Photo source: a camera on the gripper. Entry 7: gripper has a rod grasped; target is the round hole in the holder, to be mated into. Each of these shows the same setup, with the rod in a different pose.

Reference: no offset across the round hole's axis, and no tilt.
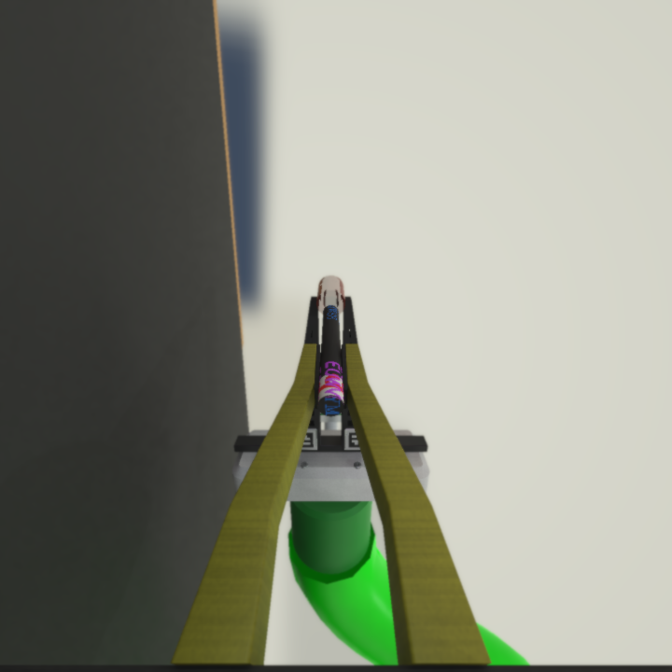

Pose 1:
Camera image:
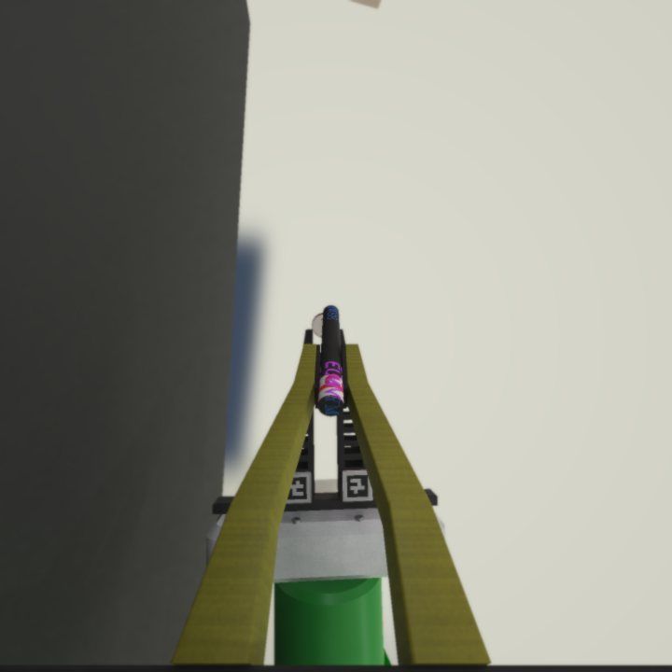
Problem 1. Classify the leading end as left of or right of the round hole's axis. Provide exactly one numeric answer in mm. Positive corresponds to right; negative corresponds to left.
2.3
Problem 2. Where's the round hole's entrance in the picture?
(324, 325)
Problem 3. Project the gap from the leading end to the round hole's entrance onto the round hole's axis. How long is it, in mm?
Can't tell exactly from nearly end-on: about 19 to 37 mm. A side view would settle it.

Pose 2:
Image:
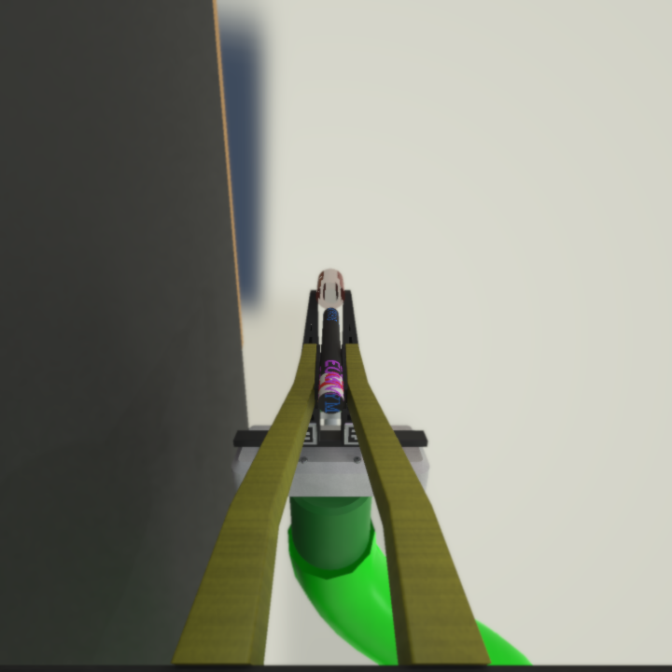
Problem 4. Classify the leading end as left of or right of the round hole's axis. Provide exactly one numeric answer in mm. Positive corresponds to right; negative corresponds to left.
0.3
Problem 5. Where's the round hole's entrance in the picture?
(330, 296)
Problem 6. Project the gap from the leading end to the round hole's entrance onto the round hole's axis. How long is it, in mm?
11.7 mm

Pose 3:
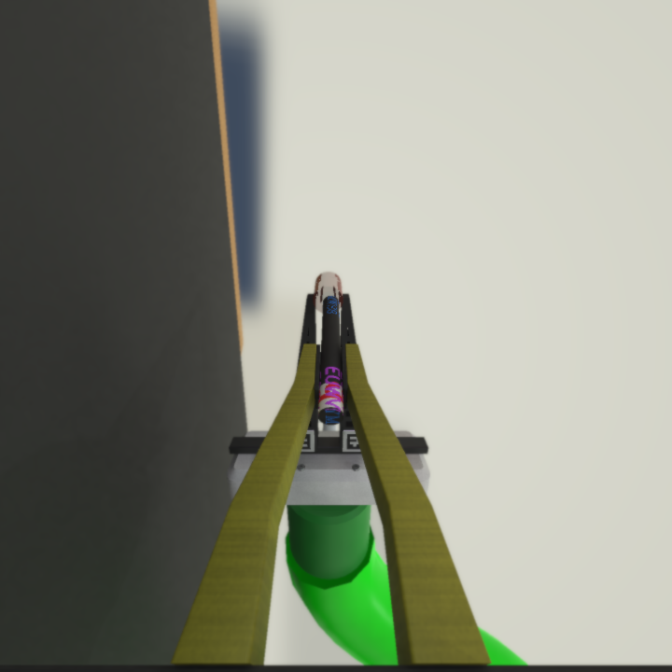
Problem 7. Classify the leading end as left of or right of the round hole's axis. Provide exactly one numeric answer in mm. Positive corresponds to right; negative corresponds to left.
1.4
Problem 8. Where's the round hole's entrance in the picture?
(328, 300)
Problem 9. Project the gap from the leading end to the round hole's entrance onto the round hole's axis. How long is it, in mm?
6.5 mm

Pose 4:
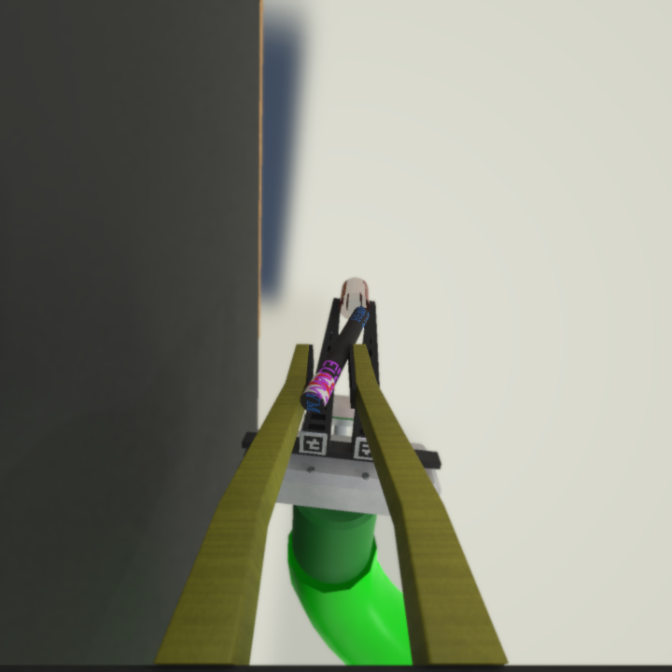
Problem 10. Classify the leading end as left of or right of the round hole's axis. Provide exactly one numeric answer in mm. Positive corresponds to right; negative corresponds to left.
3.6
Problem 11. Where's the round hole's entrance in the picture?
(354, 307)
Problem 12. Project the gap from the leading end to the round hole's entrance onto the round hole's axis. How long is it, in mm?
4.9 mm

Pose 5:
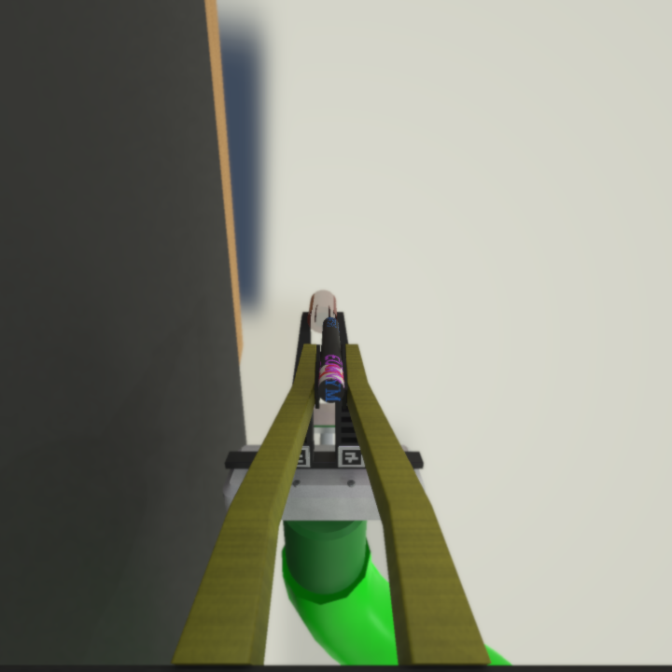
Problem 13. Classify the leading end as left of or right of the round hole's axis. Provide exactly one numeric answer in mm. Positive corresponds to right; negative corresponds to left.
4.2
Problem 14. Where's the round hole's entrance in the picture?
(322, 320)
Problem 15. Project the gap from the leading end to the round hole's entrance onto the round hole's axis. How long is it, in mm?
2.8 mm

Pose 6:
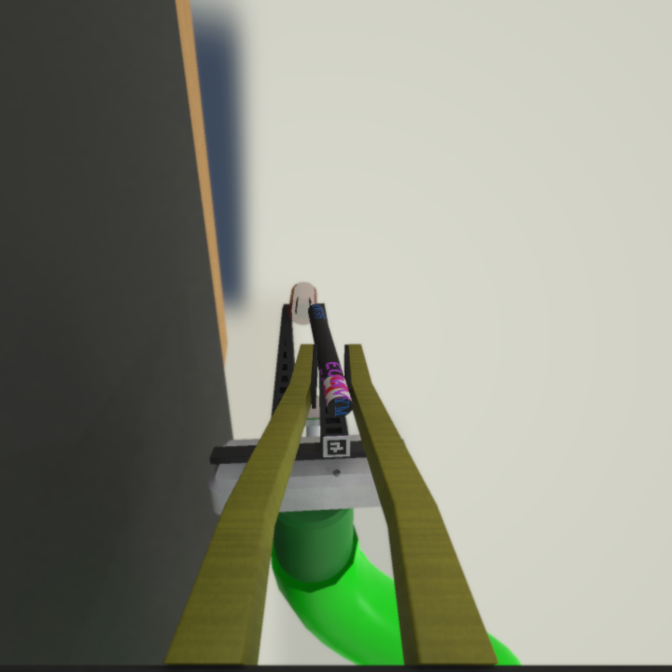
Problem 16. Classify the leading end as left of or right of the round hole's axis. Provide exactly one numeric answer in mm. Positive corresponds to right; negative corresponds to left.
6.3
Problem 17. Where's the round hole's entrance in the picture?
(302, 312)
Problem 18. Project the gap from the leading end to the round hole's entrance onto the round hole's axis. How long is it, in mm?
5.5 mm

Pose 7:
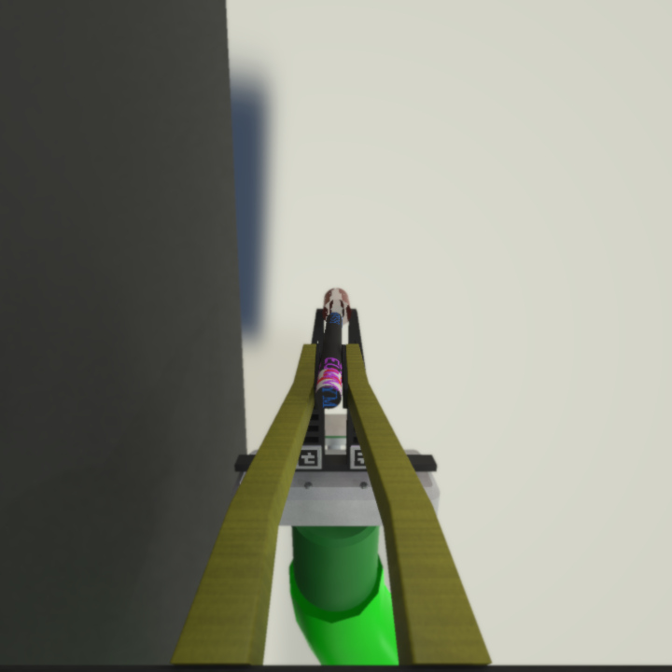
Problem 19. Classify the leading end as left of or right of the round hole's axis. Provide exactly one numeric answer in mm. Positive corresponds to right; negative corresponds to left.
-1.4
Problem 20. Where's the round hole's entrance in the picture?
(337, 313)
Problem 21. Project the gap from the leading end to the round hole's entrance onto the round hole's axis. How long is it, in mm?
9.2 mm
